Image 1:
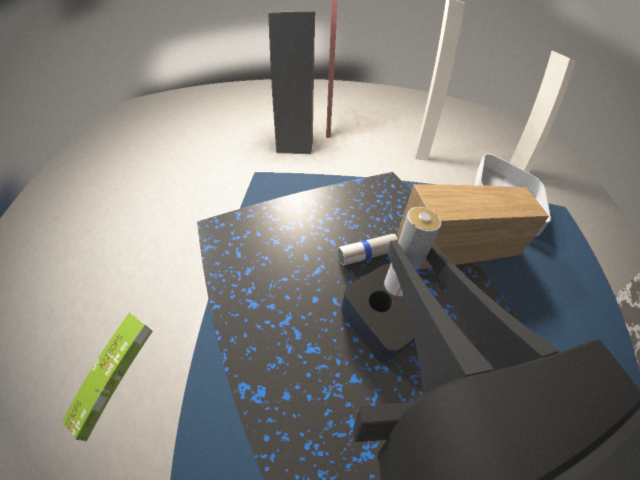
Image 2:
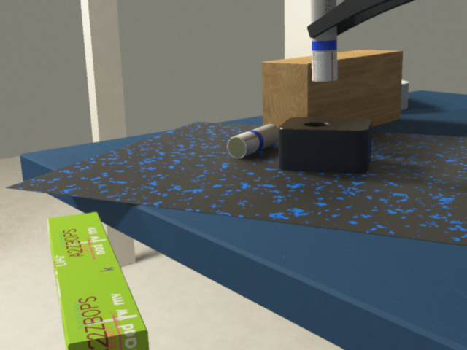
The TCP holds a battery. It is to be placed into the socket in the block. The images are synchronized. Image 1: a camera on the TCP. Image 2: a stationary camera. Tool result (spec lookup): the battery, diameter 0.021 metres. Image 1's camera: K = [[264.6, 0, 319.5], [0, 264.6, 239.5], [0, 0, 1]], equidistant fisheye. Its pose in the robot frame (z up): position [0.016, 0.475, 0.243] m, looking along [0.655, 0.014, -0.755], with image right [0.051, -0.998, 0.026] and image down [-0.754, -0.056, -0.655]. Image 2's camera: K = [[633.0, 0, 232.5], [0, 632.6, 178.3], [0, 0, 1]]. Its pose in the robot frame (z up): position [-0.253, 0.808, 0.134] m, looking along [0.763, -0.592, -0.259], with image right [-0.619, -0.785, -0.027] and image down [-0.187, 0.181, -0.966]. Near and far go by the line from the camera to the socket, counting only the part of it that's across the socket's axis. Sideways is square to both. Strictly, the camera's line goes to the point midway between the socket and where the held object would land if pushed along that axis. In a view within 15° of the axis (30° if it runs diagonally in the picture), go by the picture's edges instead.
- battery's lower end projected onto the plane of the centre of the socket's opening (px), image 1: [386, 306]

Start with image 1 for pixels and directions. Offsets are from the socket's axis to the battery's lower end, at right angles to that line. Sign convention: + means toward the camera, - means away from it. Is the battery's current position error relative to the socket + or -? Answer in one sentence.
The error is +.

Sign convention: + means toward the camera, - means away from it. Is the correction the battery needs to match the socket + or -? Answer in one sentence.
The correction is -.
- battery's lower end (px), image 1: [397, 284]
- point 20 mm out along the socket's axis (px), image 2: [316, 101]
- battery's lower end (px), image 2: [324, 80]
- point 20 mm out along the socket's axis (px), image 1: [386, 290]
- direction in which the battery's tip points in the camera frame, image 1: [-0.01, 0.67, 0.74]

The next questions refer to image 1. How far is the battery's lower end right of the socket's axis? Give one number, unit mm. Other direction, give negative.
6

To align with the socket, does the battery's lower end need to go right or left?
left
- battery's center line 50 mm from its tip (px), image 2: [323, 19]
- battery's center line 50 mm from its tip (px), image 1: [415, 241]
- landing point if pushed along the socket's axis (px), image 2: [324, 124]
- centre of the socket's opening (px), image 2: [316, 124]
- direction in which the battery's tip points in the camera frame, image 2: [0.06, 0.97, 0.25]
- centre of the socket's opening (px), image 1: [380, 301]
